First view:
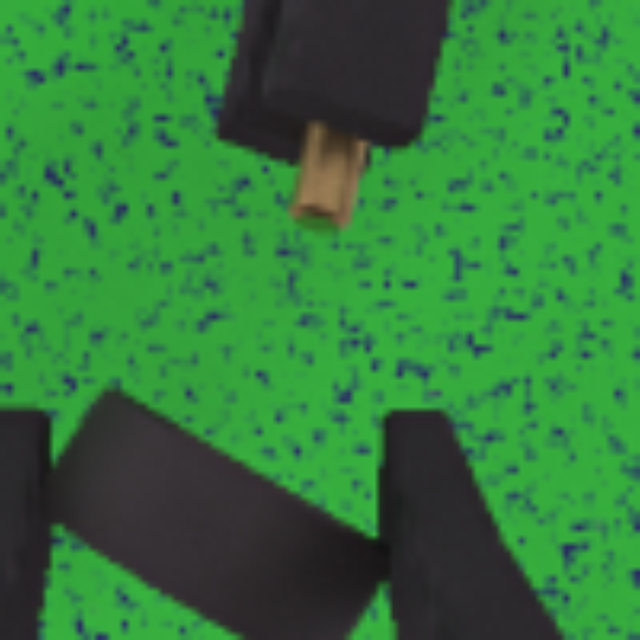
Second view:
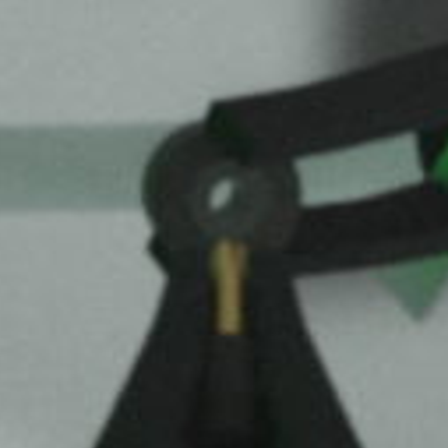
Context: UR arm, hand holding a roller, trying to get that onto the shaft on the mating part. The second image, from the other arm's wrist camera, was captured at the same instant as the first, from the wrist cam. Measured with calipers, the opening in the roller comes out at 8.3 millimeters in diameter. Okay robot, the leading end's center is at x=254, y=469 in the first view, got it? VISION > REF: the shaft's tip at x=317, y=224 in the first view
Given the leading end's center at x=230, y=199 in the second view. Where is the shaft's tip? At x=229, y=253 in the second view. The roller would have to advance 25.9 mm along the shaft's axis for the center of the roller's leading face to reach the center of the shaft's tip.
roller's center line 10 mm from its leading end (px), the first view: x=197, y=557
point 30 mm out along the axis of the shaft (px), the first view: x=251, y=512
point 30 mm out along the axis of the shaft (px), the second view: x=230, y=188
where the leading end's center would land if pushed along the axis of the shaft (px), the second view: x=230, y=257
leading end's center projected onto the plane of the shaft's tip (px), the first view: x=310, y=222

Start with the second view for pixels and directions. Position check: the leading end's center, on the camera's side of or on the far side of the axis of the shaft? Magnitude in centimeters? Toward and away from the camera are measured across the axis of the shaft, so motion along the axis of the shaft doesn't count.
0.07 cm to the far side

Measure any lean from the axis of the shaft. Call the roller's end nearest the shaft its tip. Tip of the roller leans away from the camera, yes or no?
No

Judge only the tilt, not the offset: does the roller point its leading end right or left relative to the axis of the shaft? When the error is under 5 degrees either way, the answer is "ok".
right

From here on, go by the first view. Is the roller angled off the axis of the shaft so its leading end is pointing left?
no

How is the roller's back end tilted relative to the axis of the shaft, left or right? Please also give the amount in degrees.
18.6 degrees left
